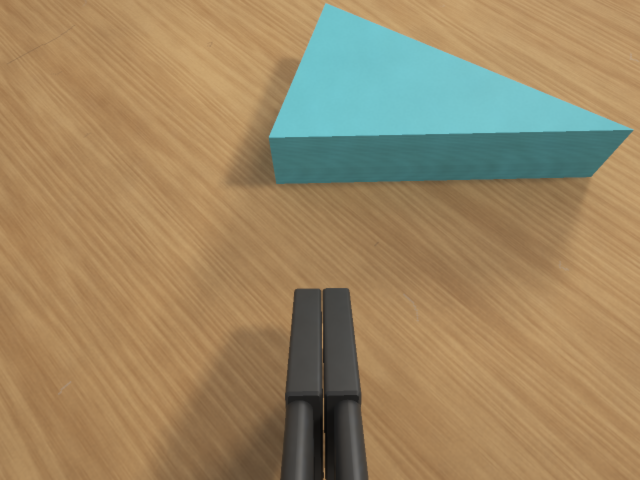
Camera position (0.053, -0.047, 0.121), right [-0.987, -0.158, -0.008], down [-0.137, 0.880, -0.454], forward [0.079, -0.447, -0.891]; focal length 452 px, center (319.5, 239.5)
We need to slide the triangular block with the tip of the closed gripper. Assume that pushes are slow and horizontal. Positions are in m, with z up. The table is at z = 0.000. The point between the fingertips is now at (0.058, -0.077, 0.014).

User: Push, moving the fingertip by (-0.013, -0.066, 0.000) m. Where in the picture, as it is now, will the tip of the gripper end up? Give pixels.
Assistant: (397, 122)

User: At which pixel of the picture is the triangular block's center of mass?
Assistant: (398, 111)

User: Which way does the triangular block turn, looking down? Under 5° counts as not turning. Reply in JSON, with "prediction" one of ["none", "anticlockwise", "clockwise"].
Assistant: {"prediction": "none"}

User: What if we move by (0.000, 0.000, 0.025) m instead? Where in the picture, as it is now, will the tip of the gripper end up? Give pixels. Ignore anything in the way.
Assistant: (321, 289)

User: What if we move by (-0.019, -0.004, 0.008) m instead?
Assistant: (406, 310)

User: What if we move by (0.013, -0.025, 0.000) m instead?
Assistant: (288, 230)
